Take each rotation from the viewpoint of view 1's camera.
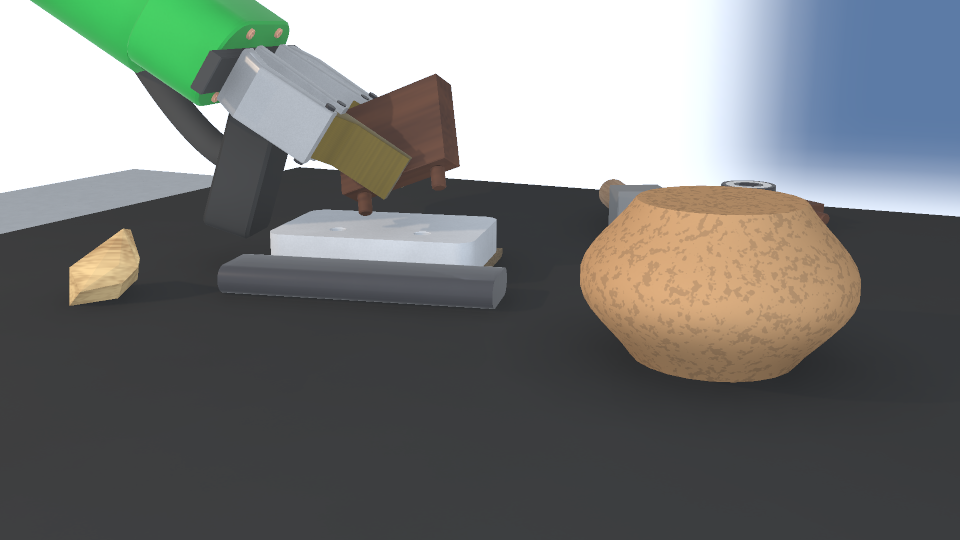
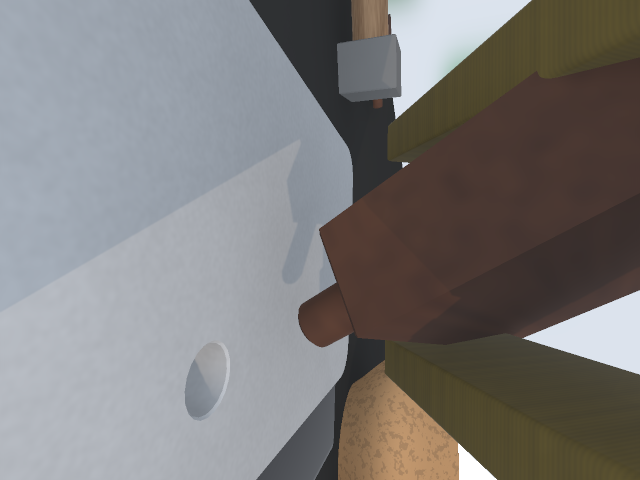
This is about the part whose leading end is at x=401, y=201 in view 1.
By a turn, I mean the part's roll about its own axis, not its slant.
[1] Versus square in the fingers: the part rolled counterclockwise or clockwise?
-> Counterclockwise

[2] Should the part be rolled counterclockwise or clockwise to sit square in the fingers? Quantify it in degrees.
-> Clockwise, 15.4°
